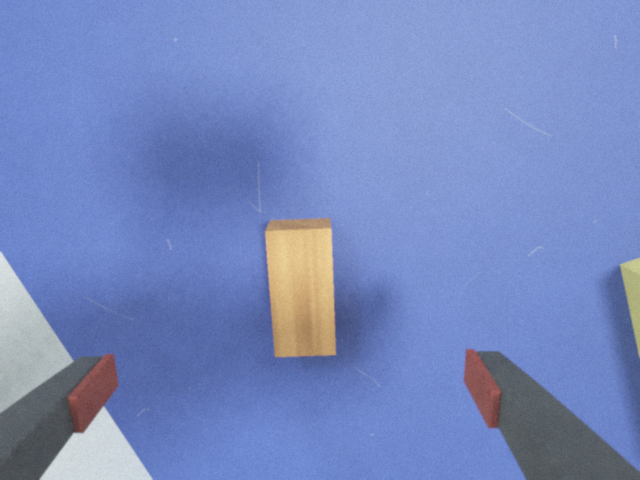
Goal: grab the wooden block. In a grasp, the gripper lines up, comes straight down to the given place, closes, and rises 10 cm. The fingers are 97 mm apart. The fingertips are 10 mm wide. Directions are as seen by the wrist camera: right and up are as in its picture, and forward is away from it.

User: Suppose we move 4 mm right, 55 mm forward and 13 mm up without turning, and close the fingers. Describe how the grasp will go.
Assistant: The fingers miss it, and close on air.
